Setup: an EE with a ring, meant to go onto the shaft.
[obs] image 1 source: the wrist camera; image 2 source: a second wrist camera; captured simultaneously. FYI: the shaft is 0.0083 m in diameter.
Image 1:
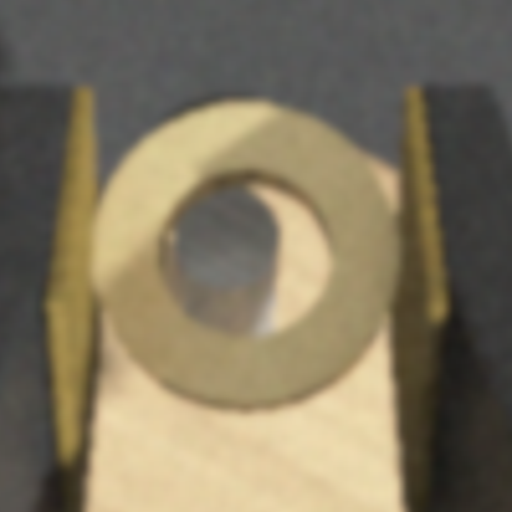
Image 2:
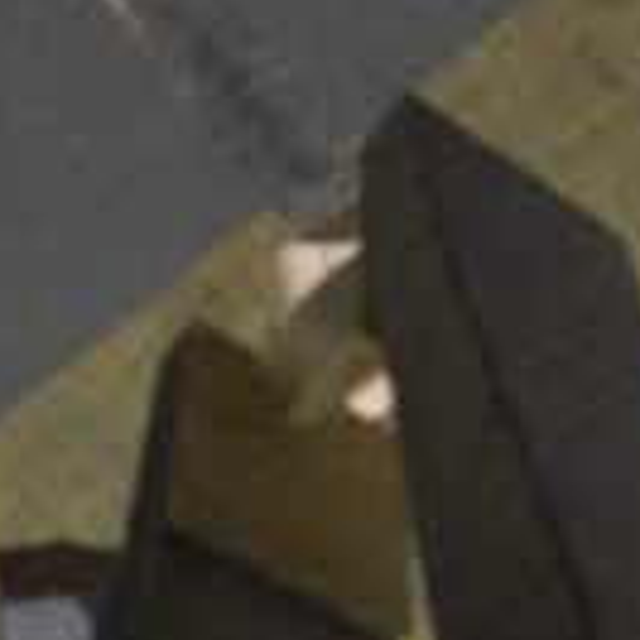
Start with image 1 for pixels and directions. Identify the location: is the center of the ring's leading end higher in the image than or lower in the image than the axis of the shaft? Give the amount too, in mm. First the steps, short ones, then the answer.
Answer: Leading end at [246, 267], shaft at [227, 236]
Gap along the axis ≈ 8.4 mm
Pushed straight on, it lands at [246, 289]
Its miss has a component of 52.4 px down in the image
Scale that way ≈ 12.84 px/mm
Offset = 52.4 / 12.84 = 4.1 mm
=> Lower, 4.1 mm
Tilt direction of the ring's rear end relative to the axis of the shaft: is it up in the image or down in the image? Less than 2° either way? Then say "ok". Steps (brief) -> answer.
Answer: Leading end at [246, 267]
10 mm back along its center line: [242, 234]
If it were straight, that would be at [246, 238]
The difference has a component of 3.6 px up in the image
At about 14.71 px/mm, that's 3.6 / 14.71 = 0.2 mm
Its rear end leans asin(0.2 / 10) = 1° that way, so its leading end points down in the image
=> ok
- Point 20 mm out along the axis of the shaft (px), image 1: [225, 173]
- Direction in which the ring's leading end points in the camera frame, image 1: [0.07, 0.20, 0.98]
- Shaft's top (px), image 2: [325, 195]
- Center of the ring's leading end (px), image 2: [351, 292]
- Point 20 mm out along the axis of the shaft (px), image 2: [475, 384]
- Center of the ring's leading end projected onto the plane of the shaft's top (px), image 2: [288, 212]
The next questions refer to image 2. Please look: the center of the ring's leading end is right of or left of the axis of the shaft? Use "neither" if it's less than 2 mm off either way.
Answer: Left
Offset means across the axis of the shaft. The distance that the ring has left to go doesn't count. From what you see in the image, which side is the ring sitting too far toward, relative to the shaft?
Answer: The left
